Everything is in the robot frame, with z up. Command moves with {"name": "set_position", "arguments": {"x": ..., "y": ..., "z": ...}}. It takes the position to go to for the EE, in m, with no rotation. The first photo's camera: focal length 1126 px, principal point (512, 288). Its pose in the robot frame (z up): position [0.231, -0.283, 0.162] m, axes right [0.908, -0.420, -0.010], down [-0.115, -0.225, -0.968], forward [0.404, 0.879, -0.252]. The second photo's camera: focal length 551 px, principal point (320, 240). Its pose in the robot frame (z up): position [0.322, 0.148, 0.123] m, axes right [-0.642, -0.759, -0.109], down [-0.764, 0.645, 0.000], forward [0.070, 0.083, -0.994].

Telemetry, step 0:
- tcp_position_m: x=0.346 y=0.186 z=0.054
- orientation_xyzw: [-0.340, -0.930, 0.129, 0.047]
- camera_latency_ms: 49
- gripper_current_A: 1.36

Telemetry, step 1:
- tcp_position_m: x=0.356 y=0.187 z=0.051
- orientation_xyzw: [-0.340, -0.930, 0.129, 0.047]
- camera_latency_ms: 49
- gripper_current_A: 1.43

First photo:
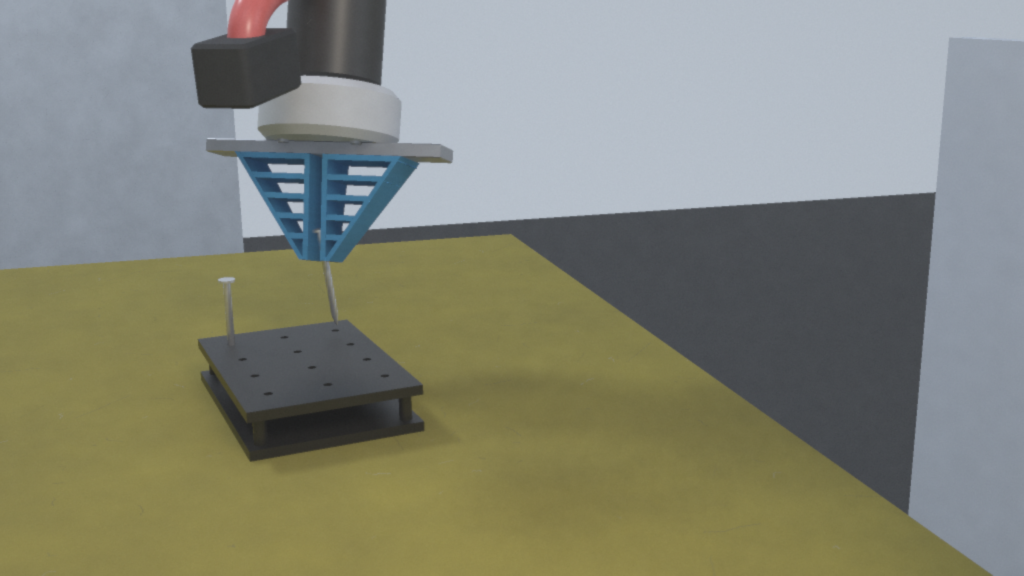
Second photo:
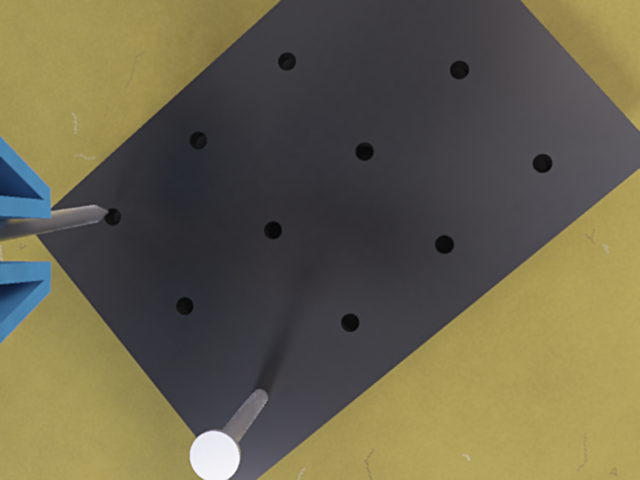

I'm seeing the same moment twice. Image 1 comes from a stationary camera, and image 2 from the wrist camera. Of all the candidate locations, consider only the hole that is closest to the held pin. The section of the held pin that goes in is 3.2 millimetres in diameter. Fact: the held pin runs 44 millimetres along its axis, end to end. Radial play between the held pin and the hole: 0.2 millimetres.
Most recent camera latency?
49 ms

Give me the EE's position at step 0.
x=0.346 y=0.186 z=0.054

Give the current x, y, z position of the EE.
x=0.356 y=0.187 z=0.051

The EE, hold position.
{"name": "set_position", "arguments": {"x": 0.356, "y": 0.187, "z": 0.051}}
